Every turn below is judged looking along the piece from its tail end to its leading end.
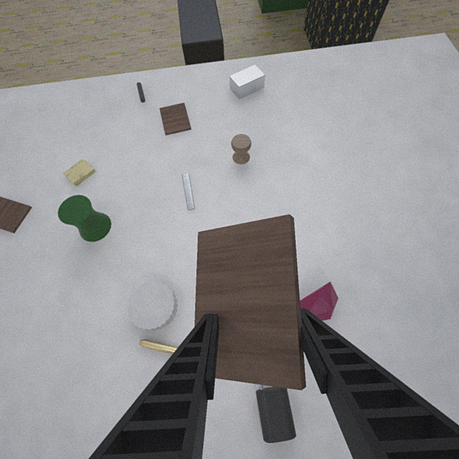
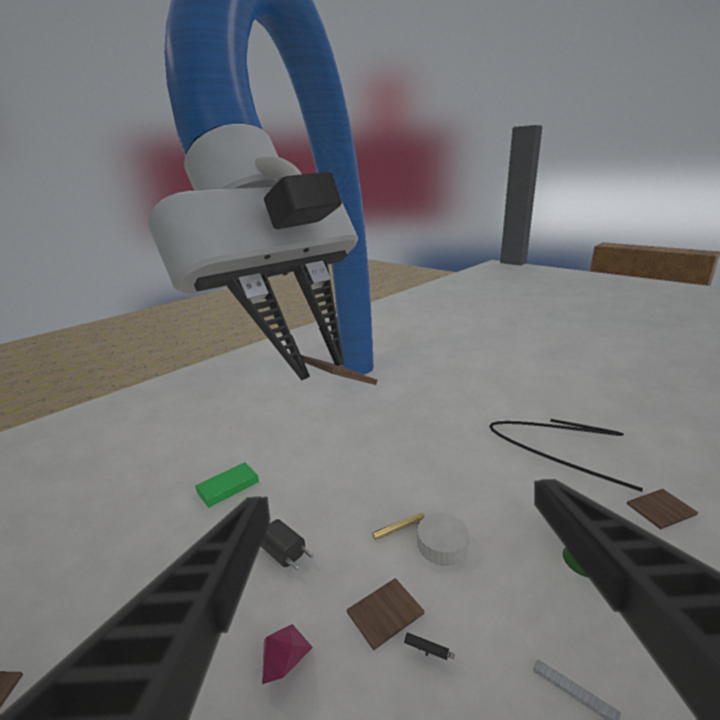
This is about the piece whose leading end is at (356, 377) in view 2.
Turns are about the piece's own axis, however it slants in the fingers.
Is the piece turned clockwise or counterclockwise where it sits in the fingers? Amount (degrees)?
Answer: 29.8 degrees counterclockwise
